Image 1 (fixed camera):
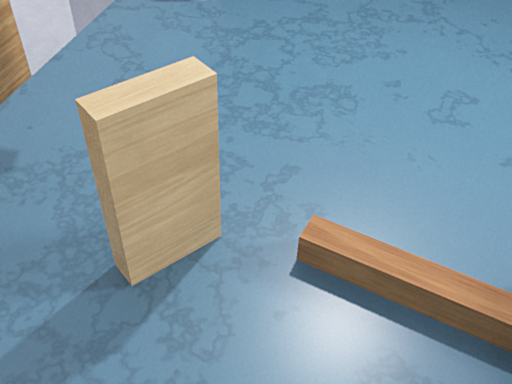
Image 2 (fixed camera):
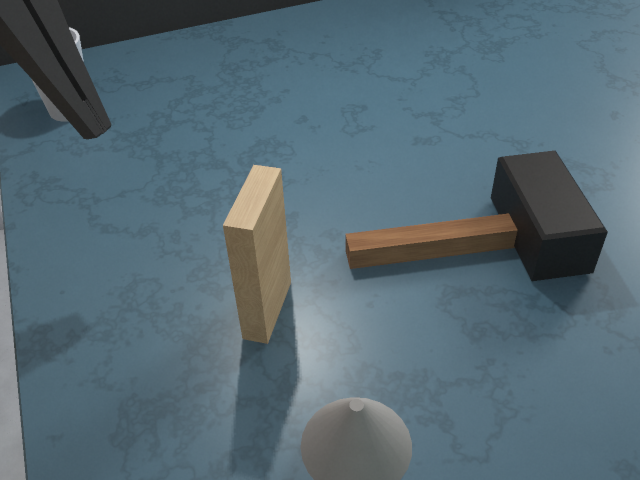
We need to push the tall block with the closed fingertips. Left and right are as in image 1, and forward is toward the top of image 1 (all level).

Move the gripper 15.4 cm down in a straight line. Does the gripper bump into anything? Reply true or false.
true
